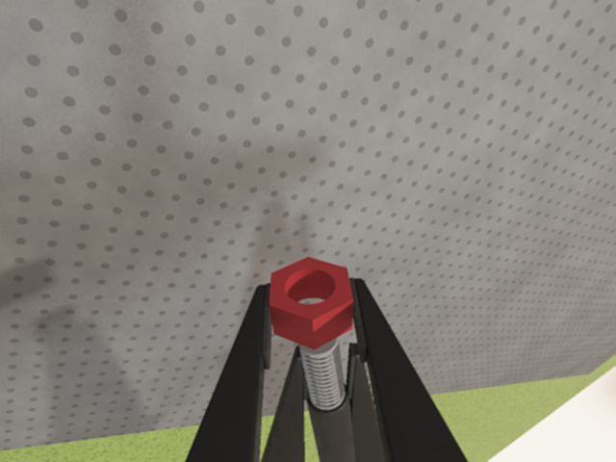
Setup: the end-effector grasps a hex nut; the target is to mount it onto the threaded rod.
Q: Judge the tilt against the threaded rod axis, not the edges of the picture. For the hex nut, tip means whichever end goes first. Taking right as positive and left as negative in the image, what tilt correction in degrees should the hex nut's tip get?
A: 4.0°
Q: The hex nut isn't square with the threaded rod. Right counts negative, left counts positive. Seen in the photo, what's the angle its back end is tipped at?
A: -4.0°
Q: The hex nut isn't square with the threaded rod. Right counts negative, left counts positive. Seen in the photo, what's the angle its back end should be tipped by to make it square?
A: 4.0°
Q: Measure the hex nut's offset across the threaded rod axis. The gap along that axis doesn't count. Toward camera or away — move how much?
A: 7.7 mm away from the camera.
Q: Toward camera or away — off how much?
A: 7.7 mm toward the camera.
